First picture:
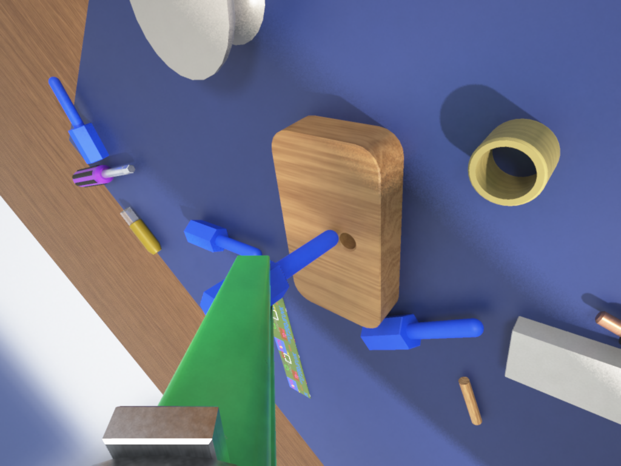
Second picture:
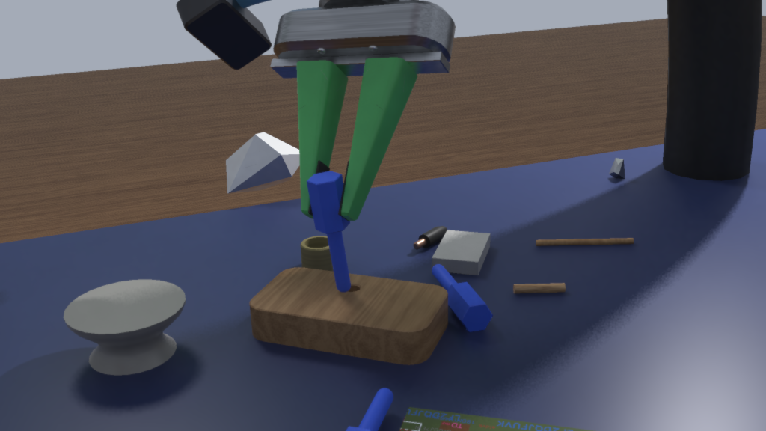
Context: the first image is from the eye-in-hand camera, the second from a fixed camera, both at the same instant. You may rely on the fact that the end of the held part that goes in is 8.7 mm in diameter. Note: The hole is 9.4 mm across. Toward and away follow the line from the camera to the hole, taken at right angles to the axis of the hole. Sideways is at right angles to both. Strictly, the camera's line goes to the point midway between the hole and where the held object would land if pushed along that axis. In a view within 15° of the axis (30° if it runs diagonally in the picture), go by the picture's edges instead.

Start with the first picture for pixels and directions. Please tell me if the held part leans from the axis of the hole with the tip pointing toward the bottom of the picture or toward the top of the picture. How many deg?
7° down
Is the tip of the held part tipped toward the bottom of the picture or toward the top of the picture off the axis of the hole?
Down
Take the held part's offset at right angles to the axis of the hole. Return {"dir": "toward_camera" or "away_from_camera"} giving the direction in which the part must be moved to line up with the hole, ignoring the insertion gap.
{"dir": "toward_camera"}
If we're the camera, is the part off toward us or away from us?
away from us
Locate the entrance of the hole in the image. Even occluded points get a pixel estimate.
(346, 242)
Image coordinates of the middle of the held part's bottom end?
(335, 234)
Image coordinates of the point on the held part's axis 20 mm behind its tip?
(308, 253)
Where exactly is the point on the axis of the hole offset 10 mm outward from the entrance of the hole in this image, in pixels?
(335, 253)
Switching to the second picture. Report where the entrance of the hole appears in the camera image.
(352, 287)
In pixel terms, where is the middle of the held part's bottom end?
(344, 291)
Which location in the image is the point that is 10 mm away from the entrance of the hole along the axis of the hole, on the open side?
(351, 272)
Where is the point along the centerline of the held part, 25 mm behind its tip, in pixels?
(338, 253)
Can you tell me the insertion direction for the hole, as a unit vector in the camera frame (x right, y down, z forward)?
[0.03, 0.93, 0.36]
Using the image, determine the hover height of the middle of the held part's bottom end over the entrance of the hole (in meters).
0.0003
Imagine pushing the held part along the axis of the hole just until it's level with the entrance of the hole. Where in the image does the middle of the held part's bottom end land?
(344, 291)
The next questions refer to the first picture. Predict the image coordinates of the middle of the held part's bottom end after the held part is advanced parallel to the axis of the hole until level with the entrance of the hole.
(335, 234)
